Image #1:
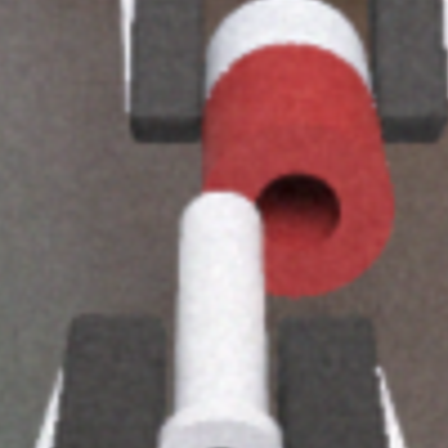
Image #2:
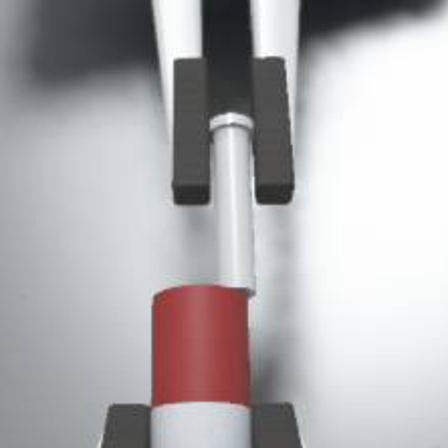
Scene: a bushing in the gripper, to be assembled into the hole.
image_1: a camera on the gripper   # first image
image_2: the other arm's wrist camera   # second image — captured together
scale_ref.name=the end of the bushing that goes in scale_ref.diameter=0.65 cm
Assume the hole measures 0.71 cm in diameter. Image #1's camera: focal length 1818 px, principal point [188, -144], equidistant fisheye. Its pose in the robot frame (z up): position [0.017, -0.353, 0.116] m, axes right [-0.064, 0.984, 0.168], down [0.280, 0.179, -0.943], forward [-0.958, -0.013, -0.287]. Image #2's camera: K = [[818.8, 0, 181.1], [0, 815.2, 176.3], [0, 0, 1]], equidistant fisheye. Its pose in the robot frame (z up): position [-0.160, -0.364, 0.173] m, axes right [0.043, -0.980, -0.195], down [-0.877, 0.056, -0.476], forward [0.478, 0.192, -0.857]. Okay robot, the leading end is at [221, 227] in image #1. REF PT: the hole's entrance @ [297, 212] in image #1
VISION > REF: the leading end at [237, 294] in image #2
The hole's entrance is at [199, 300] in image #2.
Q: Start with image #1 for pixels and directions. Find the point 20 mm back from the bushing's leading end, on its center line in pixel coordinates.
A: [220, 363]
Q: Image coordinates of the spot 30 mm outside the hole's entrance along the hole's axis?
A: [313, 409]
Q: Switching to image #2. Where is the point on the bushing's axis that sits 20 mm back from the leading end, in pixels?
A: [233, 188]
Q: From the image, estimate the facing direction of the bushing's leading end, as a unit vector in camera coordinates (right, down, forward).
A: [0.00, 0.87, -0.50]
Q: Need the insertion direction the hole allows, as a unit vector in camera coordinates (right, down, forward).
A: [0.00, 0.89, -0.46]
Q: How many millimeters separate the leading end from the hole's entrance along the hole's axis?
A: 1.2 mm
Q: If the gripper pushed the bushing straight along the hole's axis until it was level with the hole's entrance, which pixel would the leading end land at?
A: [237, 301]
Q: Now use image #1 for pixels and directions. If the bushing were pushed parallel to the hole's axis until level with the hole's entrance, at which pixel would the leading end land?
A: [221, 220]
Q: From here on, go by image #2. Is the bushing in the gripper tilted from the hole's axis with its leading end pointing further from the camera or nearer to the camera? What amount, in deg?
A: 3° nearer
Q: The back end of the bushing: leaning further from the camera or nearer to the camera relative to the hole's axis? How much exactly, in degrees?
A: 3° further
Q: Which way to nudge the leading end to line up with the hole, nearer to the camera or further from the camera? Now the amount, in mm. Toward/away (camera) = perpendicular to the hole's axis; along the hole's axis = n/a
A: 0.9 mm nearer
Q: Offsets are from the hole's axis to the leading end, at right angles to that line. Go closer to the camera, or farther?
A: Closer.
